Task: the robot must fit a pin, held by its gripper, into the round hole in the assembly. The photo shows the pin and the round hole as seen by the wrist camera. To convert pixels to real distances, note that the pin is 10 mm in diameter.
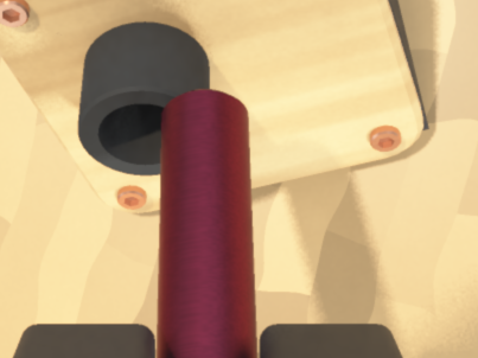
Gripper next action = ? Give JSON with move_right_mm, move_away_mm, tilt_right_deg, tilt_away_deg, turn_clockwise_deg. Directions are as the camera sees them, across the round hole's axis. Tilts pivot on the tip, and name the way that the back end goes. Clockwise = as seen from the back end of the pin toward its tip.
{"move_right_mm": -7.2, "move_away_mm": 6.5, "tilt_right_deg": 0, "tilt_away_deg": -6, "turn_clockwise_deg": 0}
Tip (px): (205, 110)
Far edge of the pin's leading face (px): (204, 131)
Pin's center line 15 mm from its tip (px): (206, 221)
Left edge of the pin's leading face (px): (170, 110)
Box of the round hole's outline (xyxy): [98, 103, 189, 164]
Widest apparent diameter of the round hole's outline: 91 px
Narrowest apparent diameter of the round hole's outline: 61 px
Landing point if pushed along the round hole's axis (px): (205, 98)
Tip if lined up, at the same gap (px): (143, 147)
